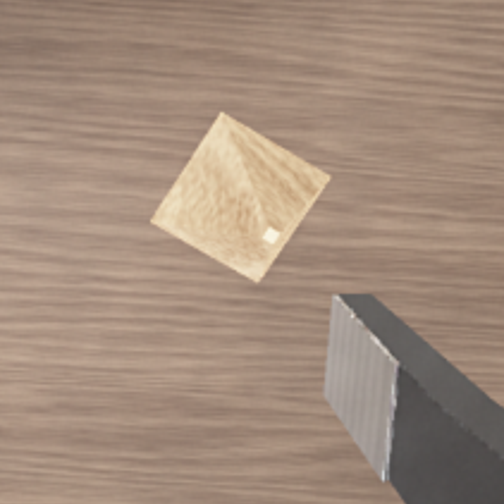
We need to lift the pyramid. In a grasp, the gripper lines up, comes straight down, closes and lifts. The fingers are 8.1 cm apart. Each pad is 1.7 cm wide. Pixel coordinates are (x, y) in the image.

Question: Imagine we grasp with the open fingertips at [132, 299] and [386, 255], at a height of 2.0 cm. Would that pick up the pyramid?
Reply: No.
